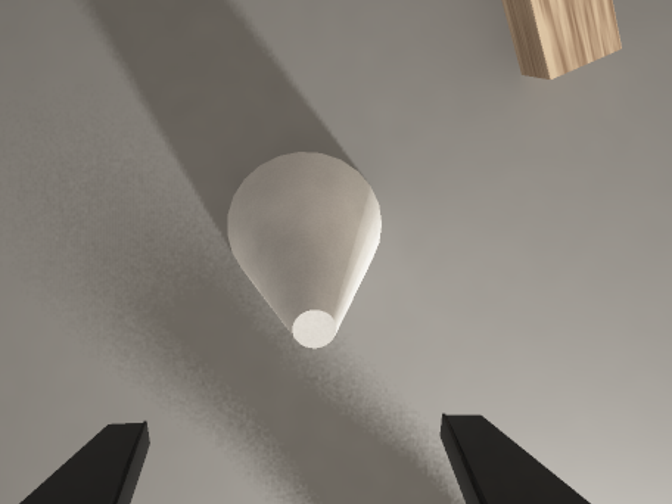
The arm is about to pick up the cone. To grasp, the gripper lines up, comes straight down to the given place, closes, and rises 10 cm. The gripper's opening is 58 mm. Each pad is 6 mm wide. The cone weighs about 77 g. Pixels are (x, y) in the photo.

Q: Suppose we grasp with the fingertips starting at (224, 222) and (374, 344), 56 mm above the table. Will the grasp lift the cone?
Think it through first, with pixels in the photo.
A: Way in: clear.
The fingers overlap it by 20 mm from their tips.
Width at the pads: 23 mm
Once gripped, the pads press on it about 20° from head-on.
Weight: about 77 g
Center of mass: (306, 251), 0 mm horizontally from the middle of where it's gripped
The pads can hold that.
Answer: Yes.
